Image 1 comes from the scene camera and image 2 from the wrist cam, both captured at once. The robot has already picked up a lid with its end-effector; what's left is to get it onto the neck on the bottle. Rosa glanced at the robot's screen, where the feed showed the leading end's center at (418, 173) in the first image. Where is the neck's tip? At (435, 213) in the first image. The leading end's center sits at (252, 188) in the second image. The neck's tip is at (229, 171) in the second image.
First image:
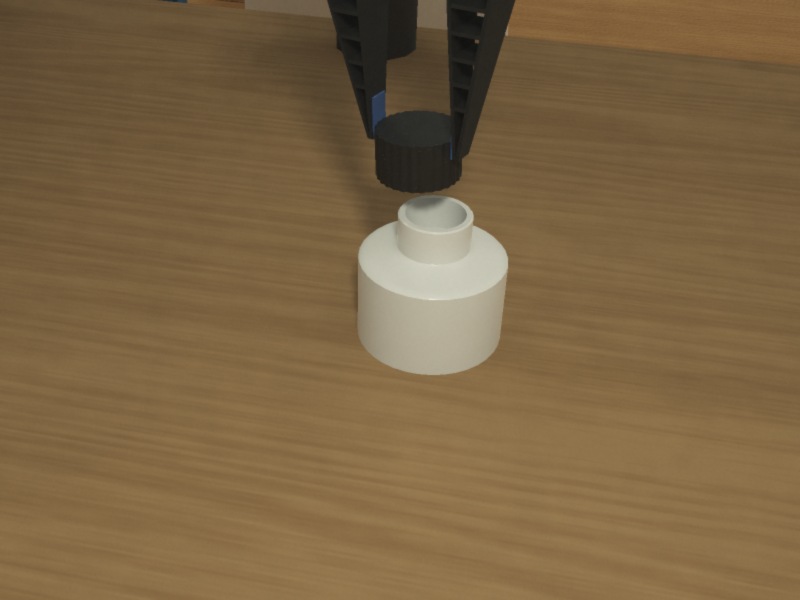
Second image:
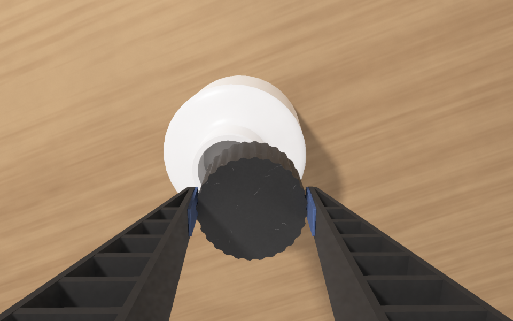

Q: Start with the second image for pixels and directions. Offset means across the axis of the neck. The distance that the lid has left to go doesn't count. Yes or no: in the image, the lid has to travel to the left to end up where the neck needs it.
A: Yes

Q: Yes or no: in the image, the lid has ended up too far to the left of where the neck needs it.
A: No

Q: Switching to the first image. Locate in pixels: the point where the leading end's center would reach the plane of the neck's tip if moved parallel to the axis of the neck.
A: (417, 205)

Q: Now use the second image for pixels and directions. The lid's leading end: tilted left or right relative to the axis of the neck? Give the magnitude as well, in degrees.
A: 3° left

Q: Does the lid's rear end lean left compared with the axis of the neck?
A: no

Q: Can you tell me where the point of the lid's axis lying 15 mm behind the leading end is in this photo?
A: (252, 200)

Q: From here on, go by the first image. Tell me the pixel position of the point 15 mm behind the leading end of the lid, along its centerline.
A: (418, 146)

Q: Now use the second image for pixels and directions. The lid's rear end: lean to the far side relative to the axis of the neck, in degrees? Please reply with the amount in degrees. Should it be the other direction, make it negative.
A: -1

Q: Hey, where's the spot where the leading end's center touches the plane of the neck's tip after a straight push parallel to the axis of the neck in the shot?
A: (253, 174)

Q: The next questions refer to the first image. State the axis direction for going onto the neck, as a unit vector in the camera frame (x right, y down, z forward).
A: [-0.03, 0.81, 0.58]

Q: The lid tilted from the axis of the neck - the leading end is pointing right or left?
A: right

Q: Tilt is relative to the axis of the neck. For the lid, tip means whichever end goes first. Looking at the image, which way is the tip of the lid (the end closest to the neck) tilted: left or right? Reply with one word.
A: right
